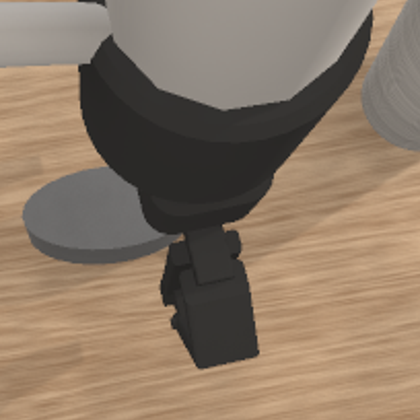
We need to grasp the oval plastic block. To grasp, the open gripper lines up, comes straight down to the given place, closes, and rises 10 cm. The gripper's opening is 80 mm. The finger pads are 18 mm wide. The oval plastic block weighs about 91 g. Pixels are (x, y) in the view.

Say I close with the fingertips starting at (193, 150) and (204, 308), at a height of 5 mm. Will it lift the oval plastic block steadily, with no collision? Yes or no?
No
